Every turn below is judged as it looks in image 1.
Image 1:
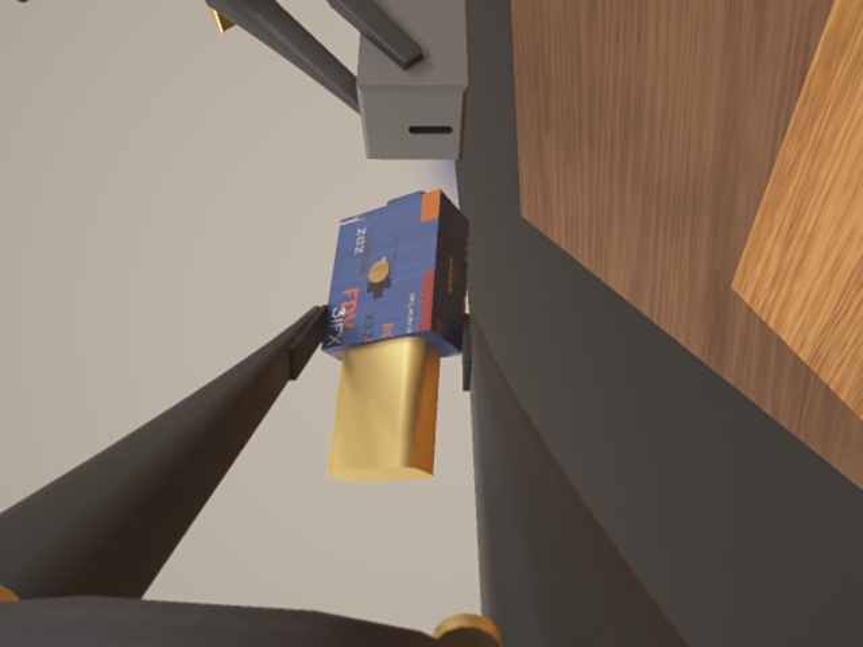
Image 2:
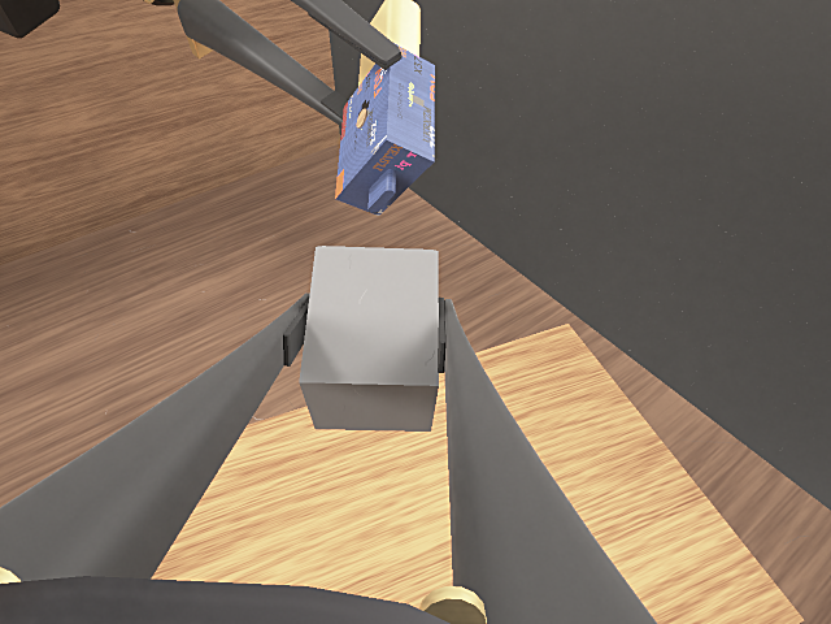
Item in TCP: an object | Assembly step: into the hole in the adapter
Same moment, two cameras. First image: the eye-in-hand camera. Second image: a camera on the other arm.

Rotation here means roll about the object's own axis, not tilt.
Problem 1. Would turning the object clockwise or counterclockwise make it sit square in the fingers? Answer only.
Clockwise
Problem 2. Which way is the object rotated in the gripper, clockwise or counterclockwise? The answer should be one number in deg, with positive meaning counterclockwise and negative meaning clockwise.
+31
